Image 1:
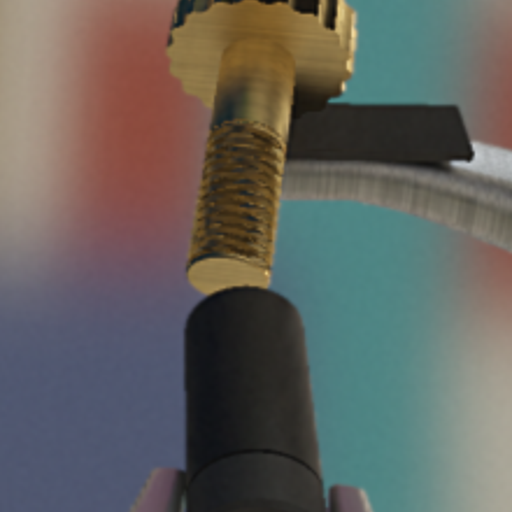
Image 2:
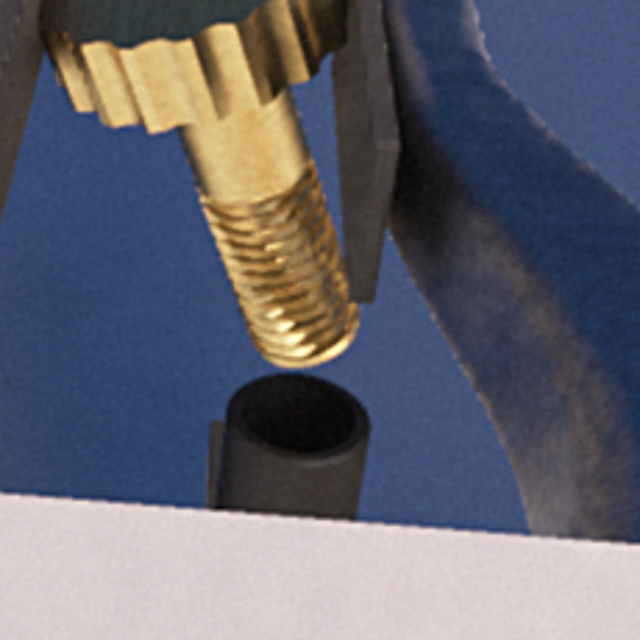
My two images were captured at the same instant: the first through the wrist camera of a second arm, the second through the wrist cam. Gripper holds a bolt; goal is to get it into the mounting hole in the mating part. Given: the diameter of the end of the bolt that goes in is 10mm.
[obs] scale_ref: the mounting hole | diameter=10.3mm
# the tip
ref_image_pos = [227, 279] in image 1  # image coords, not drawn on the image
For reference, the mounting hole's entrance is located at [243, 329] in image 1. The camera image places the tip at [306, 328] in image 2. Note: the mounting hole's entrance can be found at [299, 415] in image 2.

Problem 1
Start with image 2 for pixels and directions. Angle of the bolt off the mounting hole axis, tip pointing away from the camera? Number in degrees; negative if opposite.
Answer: 11
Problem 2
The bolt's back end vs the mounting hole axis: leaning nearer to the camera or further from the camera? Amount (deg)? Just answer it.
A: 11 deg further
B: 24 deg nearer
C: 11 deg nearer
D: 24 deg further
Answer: C
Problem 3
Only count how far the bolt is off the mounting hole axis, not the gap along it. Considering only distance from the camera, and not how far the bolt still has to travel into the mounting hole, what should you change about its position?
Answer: Move it closer to the camera
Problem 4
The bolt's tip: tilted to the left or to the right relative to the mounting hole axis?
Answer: right
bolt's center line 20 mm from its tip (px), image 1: [247, 140]
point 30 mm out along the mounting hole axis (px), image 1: [233, 173]
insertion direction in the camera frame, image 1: [-0.02, 0.55, -0.84]
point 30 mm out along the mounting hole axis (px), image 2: [340, 121]
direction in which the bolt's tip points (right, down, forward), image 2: [0.25, 0.77, 0.58]
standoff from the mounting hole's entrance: 8.3 mm
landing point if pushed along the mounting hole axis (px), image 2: [296, 403]
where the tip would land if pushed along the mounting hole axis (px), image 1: [229, 328]
